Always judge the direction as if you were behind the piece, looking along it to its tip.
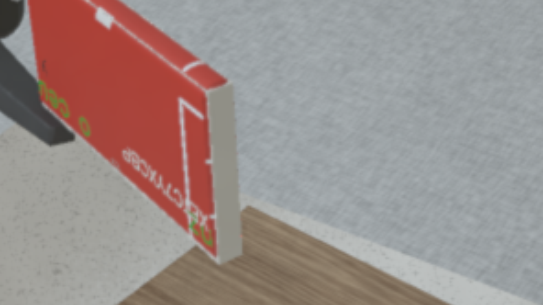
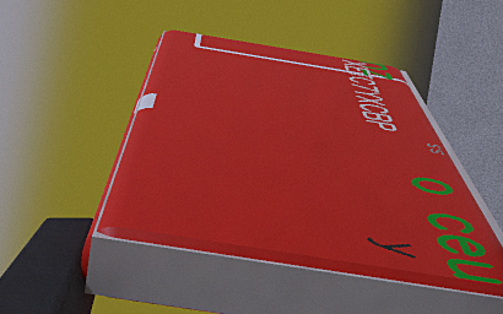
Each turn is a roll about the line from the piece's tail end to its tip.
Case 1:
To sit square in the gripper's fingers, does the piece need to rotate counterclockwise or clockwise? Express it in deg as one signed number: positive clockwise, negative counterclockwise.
-10
